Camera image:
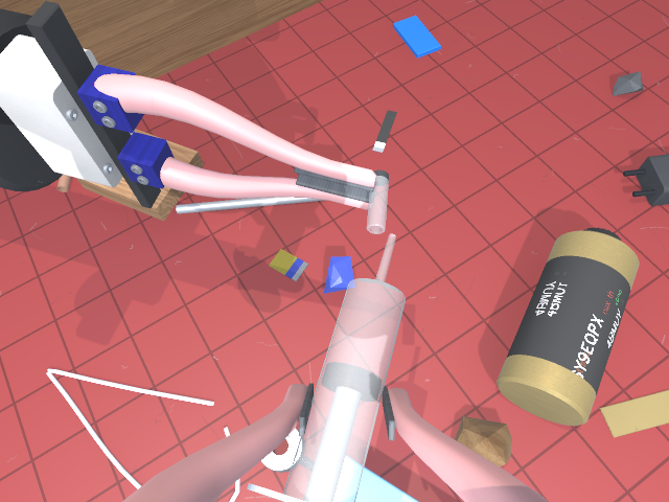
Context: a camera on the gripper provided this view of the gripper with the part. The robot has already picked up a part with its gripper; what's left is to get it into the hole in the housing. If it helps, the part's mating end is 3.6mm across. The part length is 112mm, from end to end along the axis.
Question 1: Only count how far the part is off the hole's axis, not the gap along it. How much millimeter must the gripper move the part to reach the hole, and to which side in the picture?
6 mm to the left
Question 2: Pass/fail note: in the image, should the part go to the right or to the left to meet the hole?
To the left
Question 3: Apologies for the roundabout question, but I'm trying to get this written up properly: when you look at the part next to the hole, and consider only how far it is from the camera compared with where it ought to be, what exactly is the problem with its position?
It's too far from the camera
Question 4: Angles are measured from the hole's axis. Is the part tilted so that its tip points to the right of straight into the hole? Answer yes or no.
yes
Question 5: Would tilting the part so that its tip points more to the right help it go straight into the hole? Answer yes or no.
no
